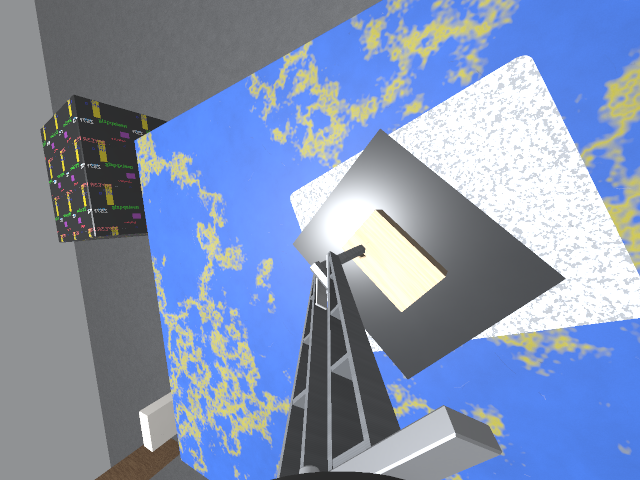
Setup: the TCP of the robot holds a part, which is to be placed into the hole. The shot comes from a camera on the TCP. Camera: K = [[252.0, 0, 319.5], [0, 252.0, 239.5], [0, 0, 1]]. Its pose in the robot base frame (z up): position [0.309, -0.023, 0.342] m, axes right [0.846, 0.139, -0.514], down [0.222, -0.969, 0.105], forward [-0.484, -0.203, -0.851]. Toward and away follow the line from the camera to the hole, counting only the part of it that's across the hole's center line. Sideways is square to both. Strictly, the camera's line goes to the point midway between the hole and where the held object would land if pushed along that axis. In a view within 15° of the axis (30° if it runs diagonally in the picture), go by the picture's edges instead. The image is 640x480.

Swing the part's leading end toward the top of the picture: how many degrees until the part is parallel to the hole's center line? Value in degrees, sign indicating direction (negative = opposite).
-3

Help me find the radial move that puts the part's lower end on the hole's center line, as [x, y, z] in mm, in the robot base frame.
[0.3, -3.0, 0.0]

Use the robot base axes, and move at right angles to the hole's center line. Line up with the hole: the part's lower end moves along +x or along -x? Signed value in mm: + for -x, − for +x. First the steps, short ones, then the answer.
Move toward the bottom of the picture ≈ 2.7 mm, along [0.55, -0.83, 0.00]
Move to the far side ≈ 1.4 mm, along [-0.83, -0.55, 0.00]
x: 2.7 × 0.55 + 1.4 × -0.83 = 0.3 mm
Final answer: -0.3

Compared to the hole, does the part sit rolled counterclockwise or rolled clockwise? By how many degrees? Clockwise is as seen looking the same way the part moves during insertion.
1° counterclockwise

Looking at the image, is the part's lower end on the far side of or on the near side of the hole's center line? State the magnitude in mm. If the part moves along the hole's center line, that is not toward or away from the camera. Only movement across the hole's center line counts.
1.4 mm to the near side

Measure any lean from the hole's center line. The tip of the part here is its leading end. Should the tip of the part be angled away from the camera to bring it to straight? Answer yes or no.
yes
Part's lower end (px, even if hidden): [361, 249]
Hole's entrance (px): [361, 252]
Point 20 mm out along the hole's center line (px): [352, 256]
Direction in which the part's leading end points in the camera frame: [0.66, -0.23, 0.71]
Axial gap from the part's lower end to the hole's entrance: 1.0 mm
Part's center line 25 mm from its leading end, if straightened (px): [349, 253]
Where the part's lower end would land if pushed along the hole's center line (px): [362, 248]
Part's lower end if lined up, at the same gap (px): [361, 252]
